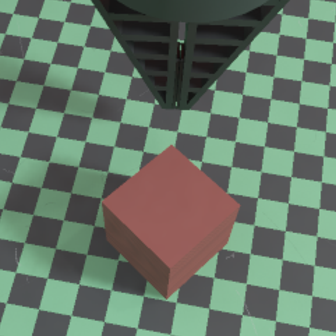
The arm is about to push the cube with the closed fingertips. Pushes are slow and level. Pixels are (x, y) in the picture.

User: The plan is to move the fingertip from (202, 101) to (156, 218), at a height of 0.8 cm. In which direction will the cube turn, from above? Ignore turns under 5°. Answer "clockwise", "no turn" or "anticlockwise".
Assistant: anticlockwise
